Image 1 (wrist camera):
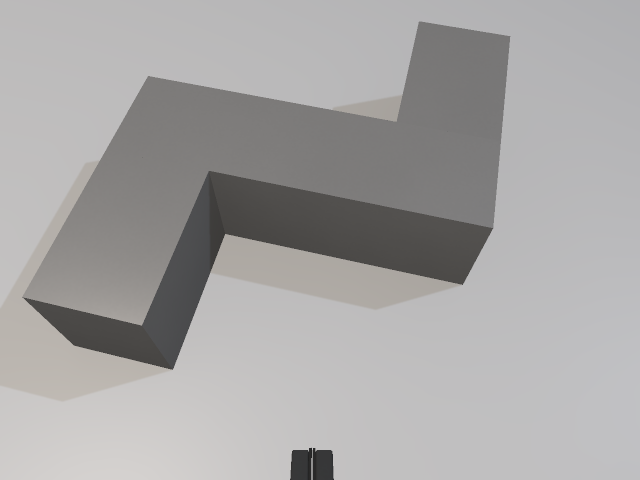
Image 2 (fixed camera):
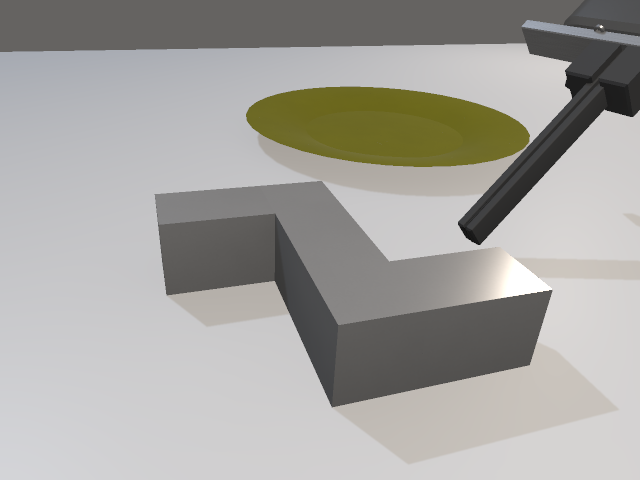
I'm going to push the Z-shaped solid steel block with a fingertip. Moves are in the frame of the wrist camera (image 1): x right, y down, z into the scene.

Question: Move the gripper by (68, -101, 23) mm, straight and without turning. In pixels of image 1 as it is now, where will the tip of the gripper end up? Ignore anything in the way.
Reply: (573, 45)

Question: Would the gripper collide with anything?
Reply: Yes.
